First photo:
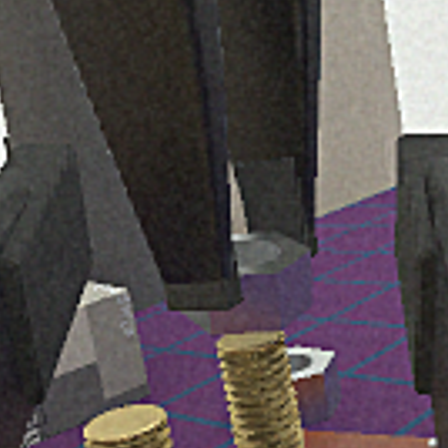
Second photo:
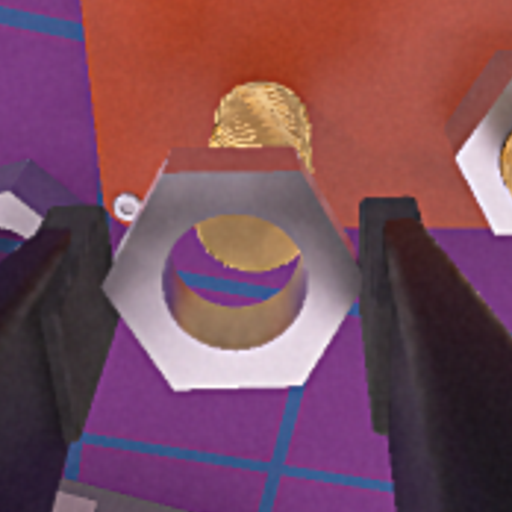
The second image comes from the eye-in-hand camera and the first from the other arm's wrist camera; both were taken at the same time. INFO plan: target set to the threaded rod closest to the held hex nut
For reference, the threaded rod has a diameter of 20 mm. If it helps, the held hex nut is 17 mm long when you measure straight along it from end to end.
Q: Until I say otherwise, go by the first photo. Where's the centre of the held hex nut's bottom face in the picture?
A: (247, 309)
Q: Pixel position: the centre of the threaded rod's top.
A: (249, 336)
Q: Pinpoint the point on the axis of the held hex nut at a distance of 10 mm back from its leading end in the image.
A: (245, 276)
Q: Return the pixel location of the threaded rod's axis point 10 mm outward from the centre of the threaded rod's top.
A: (243, 302)
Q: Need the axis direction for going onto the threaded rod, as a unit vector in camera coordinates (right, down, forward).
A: [0.16, 0.97, 0.19]
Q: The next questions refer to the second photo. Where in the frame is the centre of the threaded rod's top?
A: (253, 222)
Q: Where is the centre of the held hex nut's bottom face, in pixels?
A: (236, 246)
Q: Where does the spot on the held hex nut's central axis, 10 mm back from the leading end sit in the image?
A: (235, 267)
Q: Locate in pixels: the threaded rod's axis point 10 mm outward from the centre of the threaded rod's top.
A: (250, 251)
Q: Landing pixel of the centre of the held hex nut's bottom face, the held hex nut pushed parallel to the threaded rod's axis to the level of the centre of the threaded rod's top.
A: (238, 226)
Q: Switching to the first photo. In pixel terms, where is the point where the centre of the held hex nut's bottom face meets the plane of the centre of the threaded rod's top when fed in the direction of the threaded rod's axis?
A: (251, 333)
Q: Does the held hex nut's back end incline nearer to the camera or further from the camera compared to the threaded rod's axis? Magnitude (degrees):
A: Nearer, 9°
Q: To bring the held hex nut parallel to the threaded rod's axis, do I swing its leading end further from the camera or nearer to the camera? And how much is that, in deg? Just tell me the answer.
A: Nearer, 9°
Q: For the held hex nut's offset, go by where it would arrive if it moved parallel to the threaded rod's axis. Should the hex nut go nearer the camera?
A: Yes
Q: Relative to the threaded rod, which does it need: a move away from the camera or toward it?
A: toward
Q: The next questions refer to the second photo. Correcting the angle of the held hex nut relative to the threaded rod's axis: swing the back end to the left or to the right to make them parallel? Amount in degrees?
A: Left, 2°
